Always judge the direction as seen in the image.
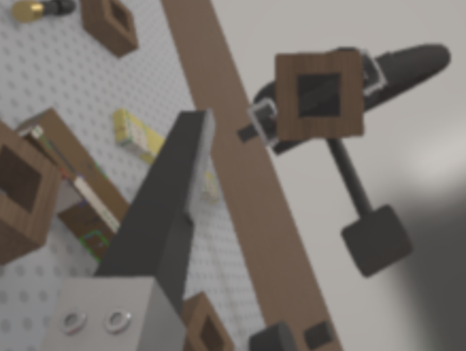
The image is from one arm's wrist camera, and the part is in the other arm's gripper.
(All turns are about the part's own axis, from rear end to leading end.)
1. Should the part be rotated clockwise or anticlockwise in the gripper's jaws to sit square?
anticlockwise
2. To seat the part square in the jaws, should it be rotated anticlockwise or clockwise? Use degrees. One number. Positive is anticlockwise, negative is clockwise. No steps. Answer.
25
